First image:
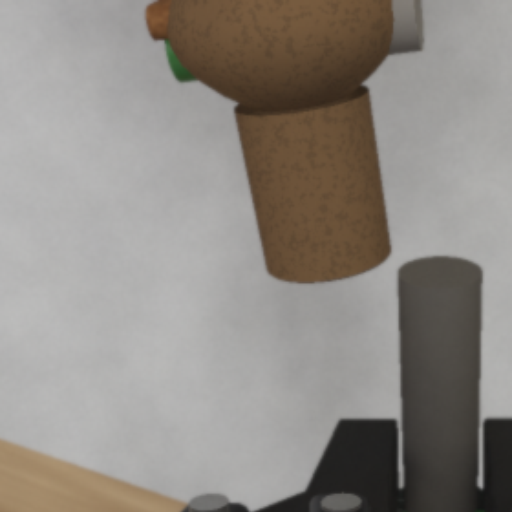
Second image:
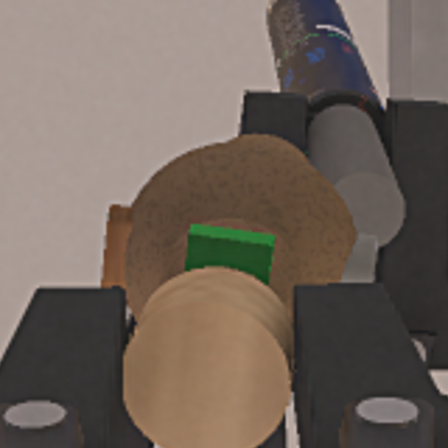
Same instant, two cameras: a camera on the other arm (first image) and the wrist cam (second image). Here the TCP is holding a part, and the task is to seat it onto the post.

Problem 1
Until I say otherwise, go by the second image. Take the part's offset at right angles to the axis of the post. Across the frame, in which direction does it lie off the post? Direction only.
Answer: left
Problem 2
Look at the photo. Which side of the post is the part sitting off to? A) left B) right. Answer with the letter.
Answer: A
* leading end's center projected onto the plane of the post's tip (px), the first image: (329, 267)
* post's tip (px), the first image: (439, 271)
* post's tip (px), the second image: (363, 211)
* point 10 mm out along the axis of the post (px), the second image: (371, 236)
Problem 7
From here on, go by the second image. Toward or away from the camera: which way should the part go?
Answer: Away from the camera
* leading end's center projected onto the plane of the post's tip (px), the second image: (256, 192)
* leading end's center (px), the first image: (329, 260)
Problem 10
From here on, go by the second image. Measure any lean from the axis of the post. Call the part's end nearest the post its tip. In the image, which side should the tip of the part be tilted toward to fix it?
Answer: Left
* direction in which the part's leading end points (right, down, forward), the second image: [0.12, -0.36, 0.92]
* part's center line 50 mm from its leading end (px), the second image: (220, 325)
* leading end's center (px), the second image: (257, 194)
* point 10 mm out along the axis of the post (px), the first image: (439, 194)
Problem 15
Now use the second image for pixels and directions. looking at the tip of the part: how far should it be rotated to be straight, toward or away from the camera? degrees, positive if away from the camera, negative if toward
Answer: -3°
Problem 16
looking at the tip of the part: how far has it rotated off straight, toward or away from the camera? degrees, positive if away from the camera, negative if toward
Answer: +3°
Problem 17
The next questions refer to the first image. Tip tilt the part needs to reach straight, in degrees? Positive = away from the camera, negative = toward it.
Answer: +2°
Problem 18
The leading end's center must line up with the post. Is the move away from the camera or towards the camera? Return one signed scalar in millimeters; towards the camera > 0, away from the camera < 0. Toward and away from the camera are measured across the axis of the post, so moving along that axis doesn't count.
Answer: +3
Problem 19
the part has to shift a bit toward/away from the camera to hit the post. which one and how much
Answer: toward, 3 mm
